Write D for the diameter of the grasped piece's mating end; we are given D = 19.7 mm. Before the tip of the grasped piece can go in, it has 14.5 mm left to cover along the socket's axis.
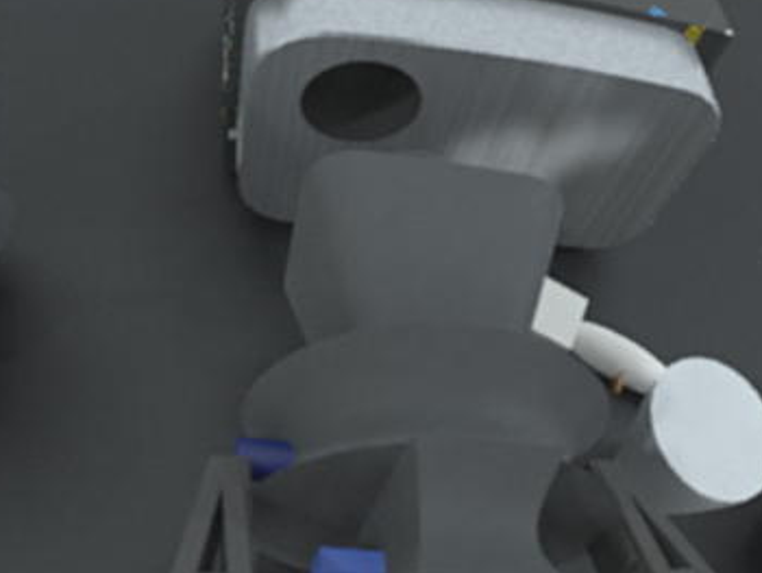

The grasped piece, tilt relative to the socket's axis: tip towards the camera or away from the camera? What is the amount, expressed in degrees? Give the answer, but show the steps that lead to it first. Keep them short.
If it were straight, the grasped piece would be seen about 52° from end-on
It's seen about 48° from end-on
Its rear end leans 52 - 48 = 4° towards the camera, so its tip points away from the camera
Final answer: Away, 4°
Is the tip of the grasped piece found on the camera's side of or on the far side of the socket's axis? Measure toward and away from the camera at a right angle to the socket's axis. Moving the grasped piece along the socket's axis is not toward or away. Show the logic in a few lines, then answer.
Tip at (411, 184), socket at (361, 103)
Gap along the axis ≈ 14.5 mm
Pushed straight in, it lands at (402, 118)
Its miss has a component of 19.5 px away from the camera
Scale that way ≈ 3.96 px/mm
Offset = 19.5 / 3.96 = 4.9 mm
Final answer: Far side
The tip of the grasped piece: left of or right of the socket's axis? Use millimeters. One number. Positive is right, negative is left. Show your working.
Tip at (411, 184), socket at (361, 103)
Gap along the axis ≈ 14.5 mm
Pushed straight in, it lands at (402, 118)
Its miss has a component of 38.7 px right
Scale that way ≈ 5.99 px/mm
Offset = 38.7 / 5.99 = 6.5 mm
Final answer: 6.5
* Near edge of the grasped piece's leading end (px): (408, 150)
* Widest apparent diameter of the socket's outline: 122 px
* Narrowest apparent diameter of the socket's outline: 81 px
